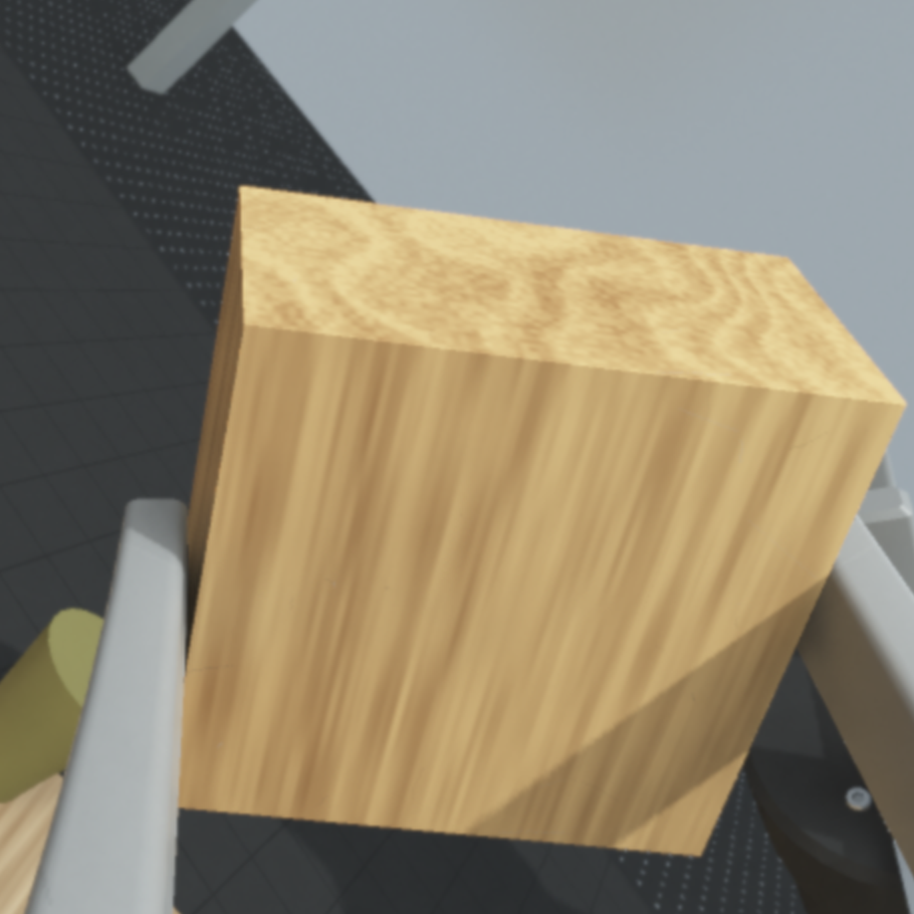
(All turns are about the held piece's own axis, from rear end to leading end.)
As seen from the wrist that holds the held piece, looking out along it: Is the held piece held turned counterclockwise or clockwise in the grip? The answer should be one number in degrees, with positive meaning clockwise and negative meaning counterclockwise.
8
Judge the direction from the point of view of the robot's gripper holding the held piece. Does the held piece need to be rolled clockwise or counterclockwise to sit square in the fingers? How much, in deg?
counterclockwise, 8°
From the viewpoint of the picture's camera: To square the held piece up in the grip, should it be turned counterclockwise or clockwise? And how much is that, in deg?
counterclockwise, 8°
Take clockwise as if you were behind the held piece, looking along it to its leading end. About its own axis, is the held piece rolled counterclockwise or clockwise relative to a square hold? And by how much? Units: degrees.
clockwise, 8°
